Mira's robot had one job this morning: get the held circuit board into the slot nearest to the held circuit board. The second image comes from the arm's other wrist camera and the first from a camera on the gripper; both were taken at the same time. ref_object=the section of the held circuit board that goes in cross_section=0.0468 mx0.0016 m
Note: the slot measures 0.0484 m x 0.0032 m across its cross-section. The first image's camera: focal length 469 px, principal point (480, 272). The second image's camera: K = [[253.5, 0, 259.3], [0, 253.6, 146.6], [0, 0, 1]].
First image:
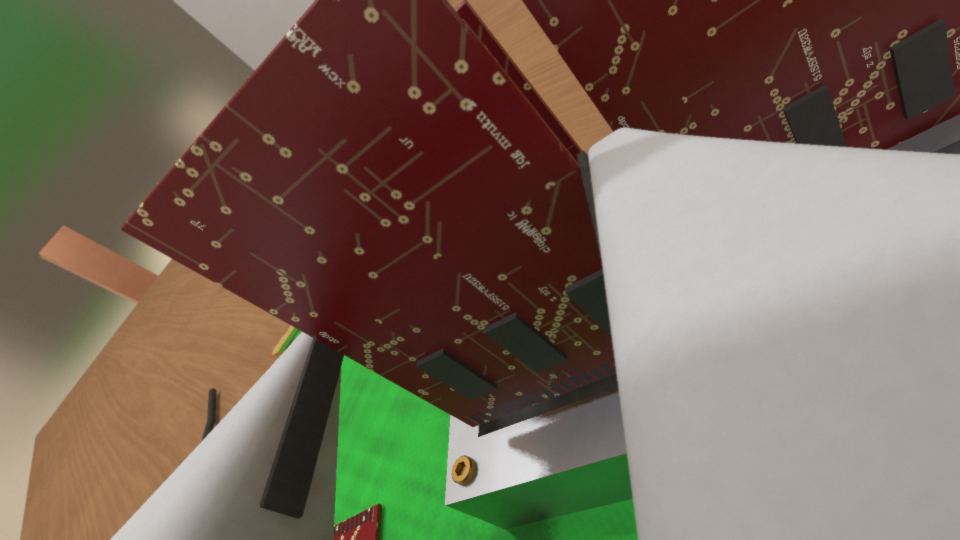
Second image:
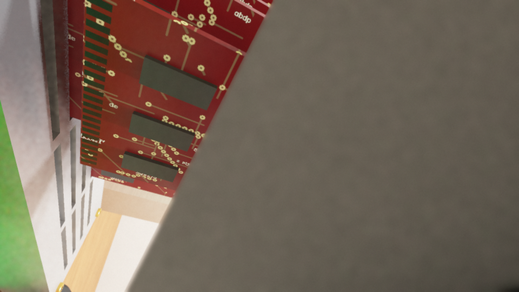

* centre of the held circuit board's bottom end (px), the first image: (575, 385)
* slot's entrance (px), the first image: (575, 394)
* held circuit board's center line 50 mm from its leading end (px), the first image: (348, 208)
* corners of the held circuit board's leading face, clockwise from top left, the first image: (475, 419), (704, 331), (708, 339), (475, 427)
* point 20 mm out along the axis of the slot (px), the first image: (511, 346)
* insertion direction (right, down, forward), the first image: [0.64, 0.54, 0.54]
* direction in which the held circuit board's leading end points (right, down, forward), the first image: [0.64, 0.54, 0.54]
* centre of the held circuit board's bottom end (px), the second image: (83, 94)
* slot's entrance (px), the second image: (50, 56)
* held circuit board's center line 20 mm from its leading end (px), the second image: (179, 129)
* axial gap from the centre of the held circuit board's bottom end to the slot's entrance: 7 mm
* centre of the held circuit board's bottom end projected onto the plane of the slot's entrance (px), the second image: (43, 80)
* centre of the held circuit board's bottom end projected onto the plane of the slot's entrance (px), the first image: (596, 400)
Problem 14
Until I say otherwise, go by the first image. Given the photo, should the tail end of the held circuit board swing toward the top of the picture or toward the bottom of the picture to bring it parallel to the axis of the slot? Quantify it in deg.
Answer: 0°
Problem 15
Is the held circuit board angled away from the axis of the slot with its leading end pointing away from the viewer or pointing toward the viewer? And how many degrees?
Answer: 0°
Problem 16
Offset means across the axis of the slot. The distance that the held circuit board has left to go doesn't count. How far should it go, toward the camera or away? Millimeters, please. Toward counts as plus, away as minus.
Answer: -5 mm
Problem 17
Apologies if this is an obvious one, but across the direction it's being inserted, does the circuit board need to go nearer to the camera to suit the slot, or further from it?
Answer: further
